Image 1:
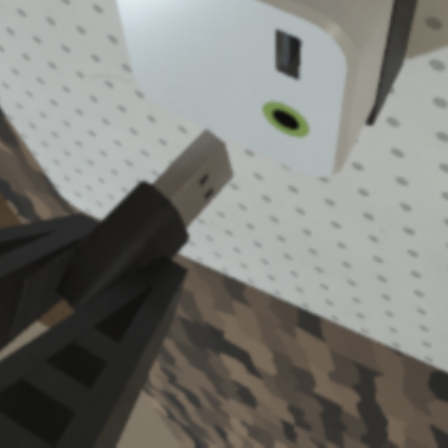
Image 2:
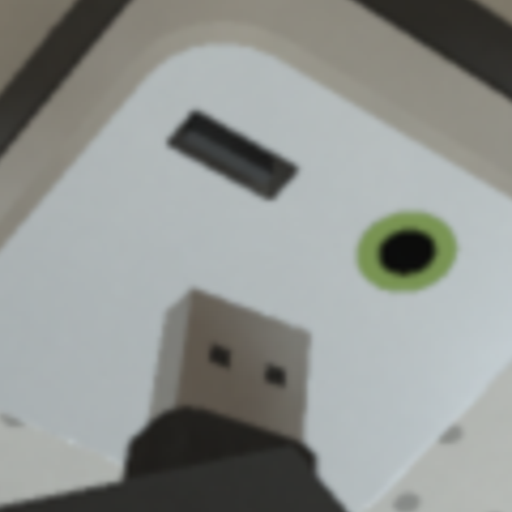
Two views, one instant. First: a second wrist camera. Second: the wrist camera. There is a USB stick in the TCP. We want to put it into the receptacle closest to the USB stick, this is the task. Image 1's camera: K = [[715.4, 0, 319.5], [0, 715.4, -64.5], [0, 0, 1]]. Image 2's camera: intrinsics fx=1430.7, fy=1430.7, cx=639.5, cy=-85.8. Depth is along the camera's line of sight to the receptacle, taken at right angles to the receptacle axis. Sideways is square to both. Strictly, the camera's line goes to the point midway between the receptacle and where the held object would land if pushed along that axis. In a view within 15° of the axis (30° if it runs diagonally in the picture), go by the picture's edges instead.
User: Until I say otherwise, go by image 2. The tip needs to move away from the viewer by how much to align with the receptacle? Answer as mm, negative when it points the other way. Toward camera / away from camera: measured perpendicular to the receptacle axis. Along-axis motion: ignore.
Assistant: -2.9
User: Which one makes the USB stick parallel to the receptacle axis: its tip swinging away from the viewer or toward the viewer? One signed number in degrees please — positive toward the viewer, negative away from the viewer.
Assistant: -14
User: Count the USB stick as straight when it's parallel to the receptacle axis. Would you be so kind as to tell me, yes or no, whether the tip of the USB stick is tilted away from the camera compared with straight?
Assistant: No
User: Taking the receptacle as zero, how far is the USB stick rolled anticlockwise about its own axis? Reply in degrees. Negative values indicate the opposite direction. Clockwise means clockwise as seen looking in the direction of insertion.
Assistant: 2
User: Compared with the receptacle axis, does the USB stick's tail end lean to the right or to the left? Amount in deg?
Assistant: 2 degrees left
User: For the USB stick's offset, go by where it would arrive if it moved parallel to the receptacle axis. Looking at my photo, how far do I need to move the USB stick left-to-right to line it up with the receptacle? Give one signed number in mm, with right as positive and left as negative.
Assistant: -1.5 mm
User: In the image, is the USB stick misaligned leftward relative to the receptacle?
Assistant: No
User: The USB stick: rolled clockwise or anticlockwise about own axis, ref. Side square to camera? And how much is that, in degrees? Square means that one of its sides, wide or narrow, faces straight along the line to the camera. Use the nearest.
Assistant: 29 degrees clockwise
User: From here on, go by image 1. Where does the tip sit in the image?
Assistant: (221, 152)
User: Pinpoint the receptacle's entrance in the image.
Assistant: (287, 55)
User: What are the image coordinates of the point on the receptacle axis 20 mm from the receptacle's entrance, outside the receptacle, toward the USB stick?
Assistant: (230, 144)
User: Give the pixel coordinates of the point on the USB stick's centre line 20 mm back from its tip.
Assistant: (128, 250)
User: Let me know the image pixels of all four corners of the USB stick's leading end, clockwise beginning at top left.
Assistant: (206, 126), (226, 143), (235, 175), (216, 160)
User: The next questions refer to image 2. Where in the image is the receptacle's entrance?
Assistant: (233, 156)
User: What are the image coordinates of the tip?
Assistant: (239, 321)
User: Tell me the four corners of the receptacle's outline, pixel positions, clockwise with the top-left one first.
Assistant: (194, 107), (302, 168), (271, 203), (162, 144)
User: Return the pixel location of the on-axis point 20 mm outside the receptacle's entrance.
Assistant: (223, 290)
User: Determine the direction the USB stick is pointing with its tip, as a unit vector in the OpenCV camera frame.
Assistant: [-0.12, -0.63, 0.77]
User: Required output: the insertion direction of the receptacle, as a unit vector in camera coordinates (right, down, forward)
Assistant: [-0.21, -0.43, 0.88]
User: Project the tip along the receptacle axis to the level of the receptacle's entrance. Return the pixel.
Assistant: (247, 180)
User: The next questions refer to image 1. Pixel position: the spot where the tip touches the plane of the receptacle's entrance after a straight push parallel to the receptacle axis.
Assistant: (279, 61)
